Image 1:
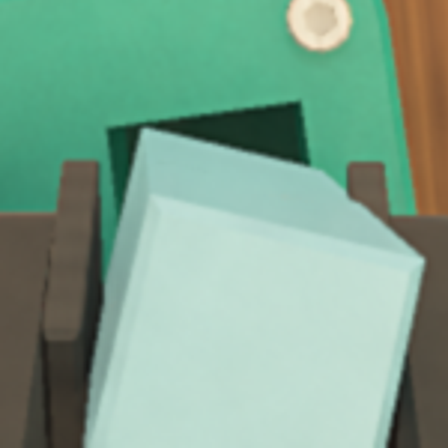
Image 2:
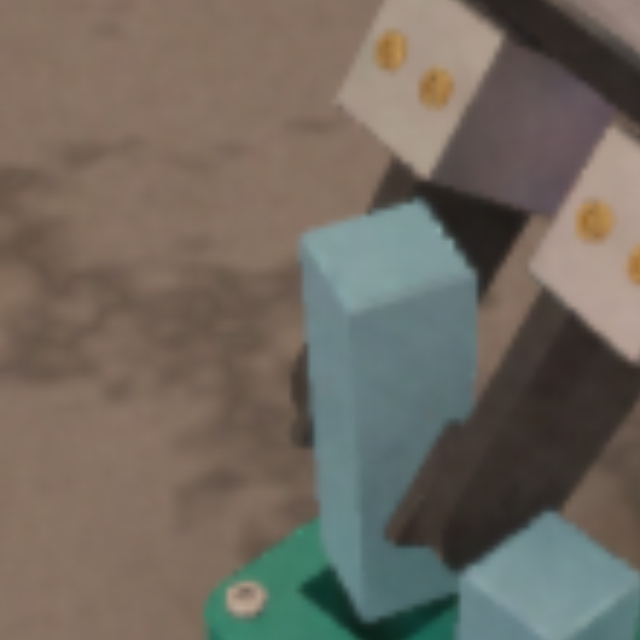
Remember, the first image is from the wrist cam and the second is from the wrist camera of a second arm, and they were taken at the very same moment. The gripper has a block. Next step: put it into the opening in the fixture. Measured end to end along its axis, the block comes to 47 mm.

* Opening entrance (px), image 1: (217, 214)
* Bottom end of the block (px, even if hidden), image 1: (210, 240)
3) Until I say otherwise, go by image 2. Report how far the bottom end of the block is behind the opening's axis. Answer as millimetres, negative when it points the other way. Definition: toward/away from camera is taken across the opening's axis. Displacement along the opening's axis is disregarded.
0.5
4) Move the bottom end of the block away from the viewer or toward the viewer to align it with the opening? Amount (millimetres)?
0.5 mm toward
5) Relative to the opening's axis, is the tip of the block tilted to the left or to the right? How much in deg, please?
2.0° right
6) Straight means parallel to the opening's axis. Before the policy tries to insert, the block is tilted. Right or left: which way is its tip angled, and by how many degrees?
Right, 2.0 degrees
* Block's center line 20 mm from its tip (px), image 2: (392, 447)
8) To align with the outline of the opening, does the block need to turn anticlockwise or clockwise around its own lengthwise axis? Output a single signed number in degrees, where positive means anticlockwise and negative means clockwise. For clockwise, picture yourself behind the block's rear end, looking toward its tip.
21.2
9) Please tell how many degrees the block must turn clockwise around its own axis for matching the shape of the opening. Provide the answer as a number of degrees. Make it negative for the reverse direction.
-21.2
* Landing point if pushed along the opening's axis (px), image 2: (396, 587)
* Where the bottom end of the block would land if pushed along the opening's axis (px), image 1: (210, 235)
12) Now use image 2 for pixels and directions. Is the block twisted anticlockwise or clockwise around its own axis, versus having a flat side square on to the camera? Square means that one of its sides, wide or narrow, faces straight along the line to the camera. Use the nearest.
Anticlockwise
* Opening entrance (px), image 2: (383, 590)
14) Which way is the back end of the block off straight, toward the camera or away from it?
Away from the camera, by 2.5°.
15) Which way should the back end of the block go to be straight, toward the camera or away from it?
Toward the camera, by 2.5°.
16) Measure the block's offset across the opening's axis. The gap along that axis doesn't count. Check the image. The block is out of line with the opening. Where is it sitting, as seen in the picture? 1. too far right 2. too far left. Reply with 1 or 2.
1
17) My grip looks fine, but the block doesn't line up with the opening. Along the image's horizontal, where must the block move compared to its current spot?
To the left of it.
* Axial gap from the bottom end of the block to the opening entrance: 3.2 mm
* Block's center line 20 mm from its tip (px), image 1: (225, 283)
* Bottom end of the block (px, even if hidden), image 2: (396, 570)
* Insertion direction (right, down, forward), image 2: [0.00, 0.56, 0.83]
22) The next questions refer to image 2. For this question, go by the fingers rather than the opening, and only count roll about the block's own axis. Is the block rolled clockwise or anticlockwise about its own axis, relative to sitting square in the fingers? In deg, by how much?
13.1° clockwise
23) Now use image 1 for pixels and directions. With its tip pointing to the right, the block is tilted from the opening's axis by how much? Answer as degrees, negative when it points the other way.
-3.2
